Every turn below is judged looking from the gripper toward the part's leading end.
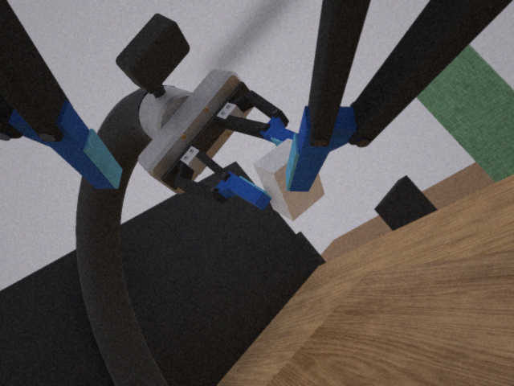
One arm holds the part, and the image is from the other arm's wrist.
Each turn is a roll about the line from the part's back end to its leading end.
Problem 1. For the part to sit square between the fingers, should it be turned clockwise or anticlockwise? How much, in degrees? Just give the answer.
18° clockwise
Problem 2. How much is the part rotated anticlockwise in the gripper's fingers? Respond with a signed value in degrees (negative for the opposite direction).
18
